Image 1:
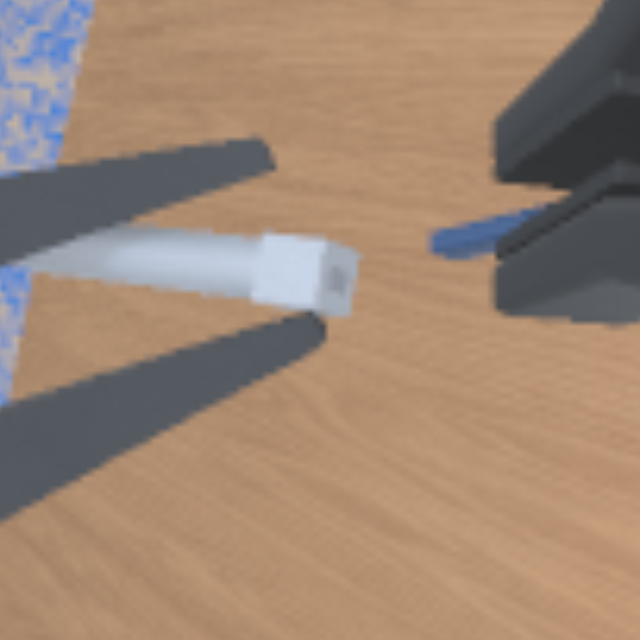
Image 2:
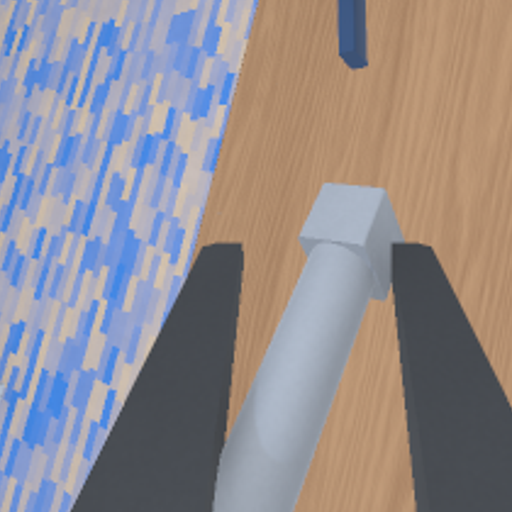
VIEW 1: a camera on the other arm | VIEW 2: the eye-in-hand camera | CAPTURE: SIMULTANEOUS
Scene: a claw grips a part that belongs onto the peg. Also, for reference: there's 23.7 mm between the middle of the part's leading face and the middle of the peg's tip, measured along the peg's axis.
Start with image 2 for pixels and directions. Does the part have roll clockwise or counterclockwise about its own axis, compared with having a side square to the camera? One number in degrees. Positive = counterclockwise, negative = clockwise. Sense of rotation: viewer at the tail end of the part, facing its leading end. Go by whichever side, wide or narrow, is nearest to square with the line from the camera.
29

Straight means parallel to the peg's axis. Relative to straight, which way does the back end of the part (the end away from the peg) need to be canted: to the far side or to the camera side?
Far side

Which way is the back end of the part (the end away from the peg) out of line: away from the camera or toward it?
Toward it

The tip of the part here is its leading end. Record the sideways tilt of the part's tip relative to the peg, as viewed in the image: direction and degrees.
Right, 20°

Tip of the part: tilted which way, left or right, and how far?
20° to the right

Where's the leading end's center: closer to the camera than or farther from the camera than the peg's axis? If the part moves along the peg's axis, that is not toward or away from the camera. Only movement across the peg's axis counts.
farther

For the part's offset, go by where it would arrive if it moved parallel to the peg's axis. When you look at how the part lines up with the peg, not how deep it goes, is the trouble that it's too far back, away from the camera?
Yes

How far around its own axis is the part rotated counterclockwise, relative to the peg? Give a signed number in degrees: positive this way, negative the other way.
-3

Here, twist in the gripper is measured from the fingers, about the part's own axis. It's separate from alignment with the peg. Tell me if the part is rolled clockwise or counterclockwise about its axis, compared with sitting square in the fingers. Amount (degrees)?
19° counterclockwise
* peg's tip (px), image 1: [445, 246]
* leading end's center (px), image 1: [338, 280]
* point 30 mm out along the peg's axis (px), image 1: [290, 284]
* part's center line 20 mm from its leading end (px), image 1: [215, 264]
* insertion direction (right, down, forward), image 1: [0.74, 0.00, -0.68]
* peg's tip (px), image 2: [353, 60]
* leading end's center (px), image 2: [365, 212]
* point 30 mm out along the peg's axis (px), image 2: [358, 250]
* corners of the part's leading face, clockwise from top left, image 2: [322, 180], [386, 186], [407, 244], [347, 236]
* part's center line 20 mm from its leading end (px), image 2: [315, 336]
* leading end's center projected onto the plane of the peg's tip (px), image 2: [360, 70]
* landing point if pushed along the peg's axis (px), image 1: [463, 250]
